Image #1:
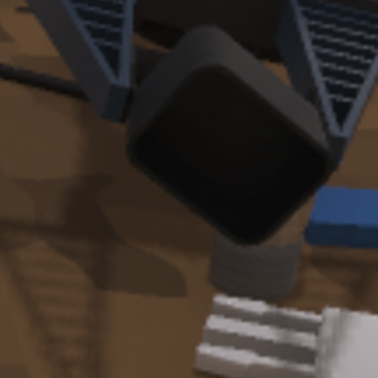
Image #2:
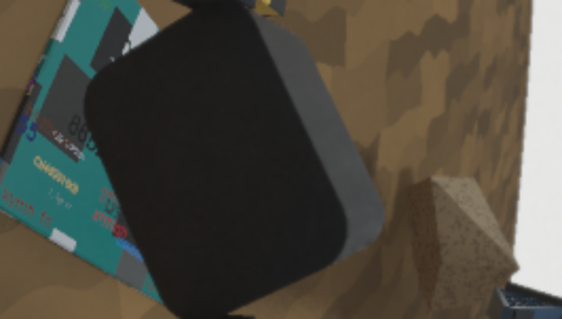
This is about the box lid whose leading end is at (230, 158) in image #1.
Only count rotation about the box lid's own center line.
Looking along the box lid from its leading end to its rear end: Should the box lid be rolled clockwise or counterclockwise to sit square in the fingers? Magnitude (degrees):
counterclockwise, 26.5 degrees
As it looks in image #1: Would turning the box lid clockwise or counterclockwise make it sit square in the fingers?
counterclockwise
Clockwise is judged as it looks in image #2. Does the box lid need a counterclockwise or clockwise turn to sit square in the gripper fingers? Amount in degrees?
clockwise, 26.5 degrees
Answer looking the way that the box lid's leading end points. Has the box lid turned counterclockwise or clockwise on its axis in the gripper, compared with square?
counterclockwise
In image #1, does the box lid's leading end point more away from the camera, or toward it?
toward
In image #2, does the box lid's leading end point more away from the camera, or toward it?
away
